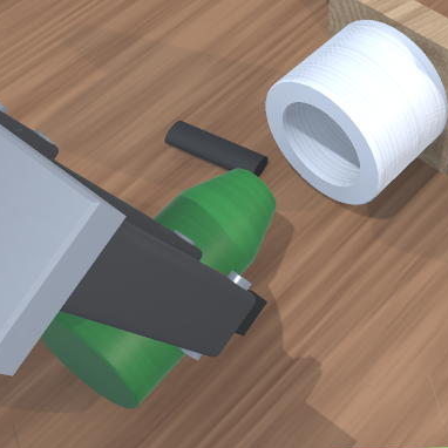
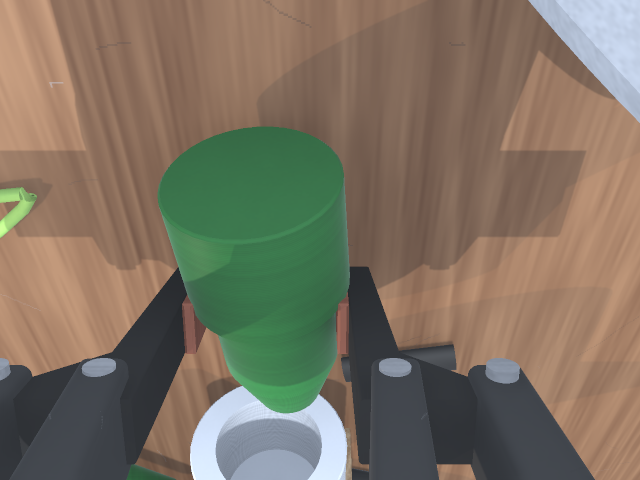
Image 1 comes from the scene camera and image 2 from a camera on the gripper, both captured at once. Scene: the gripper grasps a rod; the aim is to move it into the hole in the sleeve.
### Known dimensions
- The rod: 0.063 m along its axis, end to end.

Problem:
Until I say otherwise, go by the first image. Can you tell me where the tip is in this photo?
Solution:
[253, 191]

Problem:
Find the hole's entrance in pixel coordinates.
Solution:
[320, 145]

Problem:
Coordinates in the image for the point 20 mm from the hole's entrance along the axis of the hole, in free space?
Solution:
[270, 189]

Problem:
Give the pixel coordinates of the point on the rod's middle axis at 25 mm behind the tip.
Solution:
[190, 254]

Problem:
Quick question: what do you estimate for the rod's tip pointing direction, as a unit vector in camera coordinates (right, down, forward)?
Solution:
[0.56, -0.68, 0.48]

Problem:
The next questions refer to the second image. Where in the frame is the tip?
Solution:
[288, 385]

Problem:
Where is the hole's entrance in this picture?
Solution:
[268, 445]

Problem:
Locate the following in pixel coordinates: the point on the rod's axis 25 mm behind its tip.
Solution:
[276, 317]

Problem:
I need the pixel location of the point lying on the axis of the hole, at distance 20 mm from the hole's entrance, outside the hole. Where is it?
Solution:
[264, 402]

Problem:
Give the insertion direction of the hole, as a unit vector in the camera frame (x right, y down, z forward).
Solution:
[0.00, 0.73, 0.69]

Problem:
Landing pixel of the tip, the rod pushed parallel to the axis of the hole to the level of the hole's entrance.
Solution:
[291, 430]

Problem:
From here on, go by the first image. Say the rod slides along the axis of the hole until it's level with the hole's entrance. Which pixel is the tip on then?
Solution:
[305, 146]

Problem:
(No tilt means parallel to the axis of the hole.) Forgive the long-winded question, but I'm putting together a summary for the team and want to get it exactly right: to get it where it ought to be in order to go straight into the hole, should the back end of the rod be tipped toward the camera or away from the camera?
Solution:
Away

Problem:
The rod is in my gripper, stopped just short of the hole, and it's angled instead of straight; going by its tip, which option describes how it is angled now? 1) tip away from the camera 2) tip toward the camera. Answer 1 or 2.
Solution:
1

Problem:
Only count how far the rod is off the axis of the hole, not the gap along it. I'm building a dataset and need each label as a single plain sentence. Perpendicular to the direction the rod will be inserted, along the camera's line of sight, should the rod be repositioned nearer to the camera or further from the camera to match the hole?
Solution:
It should be repositioned nearer to the camera.

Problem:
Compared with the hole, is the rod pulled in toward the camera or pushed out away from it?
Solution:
Pushed out

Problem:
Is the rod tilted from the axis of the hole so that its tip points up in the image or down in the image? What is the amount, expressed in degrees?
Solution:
Up, 4°

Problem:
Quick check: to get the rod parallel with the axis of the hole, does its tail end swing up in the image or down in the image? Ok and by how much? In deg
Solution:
Up, 4°
